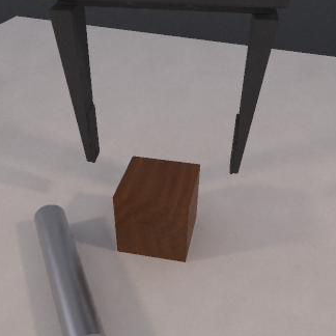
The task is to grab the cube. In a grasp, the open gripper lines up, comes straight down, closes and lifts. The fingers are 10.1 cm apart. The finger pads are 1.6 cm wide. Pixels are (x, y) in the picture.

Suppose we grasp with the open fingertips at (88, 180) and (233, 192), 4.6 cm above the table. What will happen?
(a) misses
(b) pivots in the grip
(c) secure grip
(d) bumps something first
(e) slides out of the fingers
c
